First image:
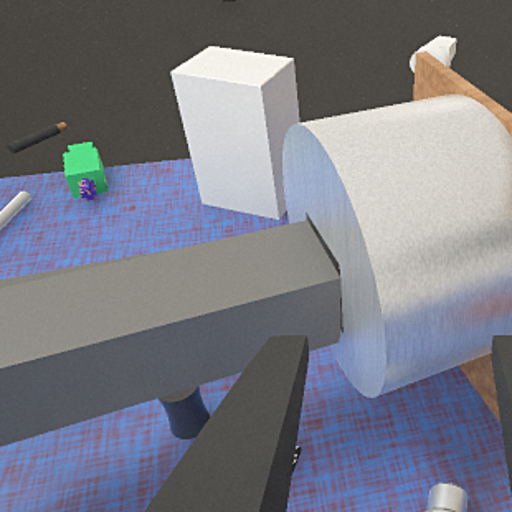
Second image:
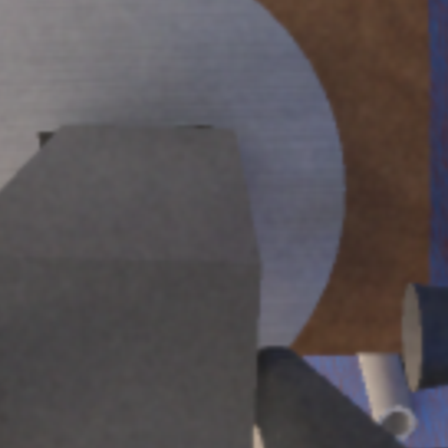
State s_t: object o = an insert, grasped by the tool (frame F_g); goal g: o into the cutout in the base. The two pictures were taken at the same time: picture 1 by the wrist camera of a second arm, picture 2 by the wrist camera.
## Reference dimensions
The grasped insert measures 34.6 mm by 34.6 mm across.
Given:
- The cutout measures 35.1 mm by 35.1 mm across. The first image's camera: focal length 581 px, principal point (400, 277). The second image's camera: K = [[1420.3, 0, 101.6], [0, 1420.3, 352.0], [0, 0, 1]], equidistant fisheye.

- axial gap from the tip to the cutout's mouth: 0.8 mm
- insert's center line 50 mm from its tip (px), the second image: (134, 260)

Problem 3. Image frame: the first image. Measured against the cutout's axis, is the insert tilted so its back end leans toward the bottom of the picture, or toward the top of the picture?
up

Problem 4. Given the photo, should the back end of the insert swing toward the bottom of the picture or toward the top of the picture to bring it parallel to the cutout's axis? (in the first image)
down
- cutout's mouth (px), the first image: (324, 272)
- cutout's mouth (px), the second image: (128, 214)

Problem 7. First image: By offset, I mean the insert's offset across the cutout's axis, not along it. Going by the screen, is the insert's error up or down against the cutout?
The error is down on the screen.

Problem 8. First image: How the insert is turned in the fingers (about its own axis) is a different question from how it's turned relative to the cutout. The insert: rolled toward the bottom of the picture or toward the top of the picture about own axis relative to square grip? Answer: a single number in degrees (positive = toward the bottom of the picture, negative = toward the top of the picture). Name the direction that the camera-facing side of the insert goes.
0
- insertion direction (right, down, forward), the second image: [0.04, -0.26, 0.97]
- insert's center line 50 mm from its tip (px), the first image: (190, 316)

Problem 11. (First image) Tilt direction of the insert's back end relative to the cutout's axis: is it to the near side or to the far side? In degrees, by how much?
near side, 1 degree

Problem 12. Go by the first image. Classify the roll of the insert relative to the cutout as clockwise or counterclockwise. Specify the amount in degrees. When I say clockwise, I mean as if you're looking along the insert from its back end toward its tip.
clockwise, 3 degrees
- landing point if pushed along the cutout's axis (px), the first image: (325, 280)

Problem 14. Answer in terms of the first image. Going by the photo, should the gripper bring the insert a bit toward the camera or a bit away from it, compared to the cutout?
A bit toward the camera, 2.2 mm.

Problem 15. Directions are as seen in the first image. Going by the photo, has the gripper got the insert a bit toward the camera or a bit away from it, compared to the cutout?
A bit away from the camera, 2.2 mm.
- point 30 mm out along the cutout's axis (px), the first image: (247, 295)
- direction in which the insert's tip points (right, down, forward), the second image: [0.07, -0.26, 0.96]
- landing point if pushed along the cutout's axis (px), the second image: (146, 211)
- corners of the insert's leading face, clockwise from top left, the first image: (307, 220), (340, 278), (339, 342), (309, 284)
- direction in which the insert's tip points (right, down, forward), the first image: [0.90, -0.25, 0.37]
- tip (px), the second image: (146, 211)
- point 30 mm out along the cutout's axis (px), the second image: (125, 240)
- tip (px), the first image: (323, 281)

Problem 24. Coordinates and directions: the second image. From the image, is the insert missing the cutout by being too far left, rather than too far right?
No
